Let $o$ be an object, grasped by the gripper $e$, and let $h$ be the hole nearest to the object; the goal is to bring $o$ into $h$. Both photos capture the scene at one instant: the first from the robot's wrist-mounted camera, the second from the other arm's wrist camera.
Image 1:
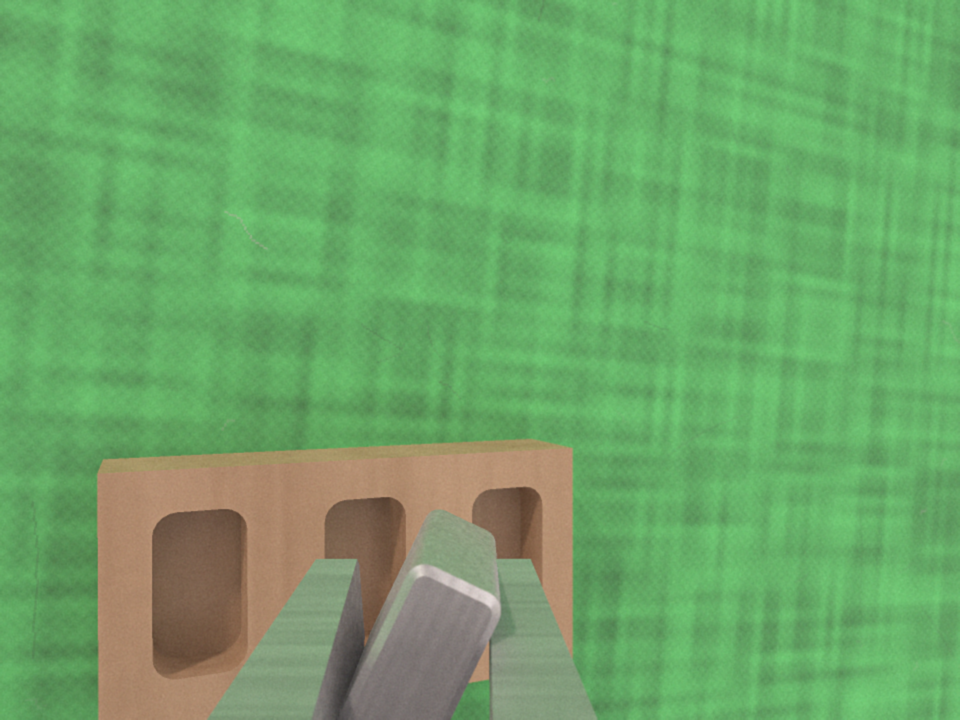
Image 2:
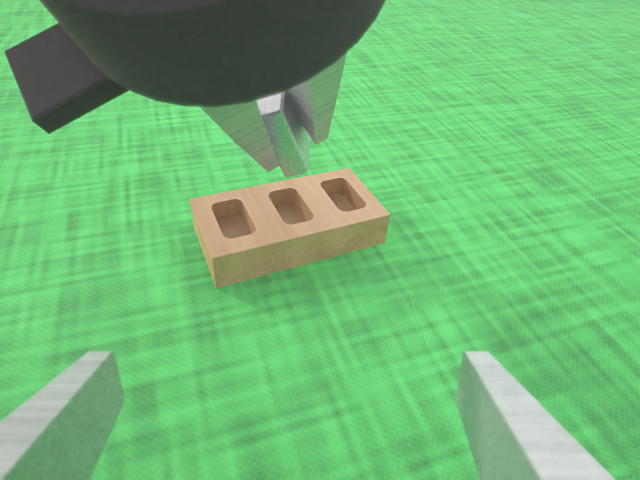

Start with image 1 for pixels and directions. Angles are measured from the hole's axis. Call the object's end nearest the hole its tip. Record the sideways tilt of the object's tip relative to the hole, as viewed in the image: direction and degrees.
Right, 23°

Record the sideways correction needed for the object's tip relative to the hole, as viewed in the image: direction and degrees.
Left, 23°

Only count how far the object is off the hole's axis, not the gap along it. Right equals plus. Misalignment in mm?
3.8 mm

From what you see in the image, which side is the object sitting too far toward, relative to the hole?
The right

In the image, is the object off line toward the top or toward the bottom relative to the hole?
Toward the top

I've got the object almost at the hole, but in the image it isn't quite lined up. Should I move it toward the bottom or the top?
bottom

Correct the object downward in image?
Yes

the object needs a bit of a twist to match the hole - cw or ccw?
ccw

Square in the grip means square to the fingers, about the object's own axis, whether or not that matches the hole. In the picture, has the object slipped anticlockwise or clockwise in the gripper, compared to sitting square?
clockwise
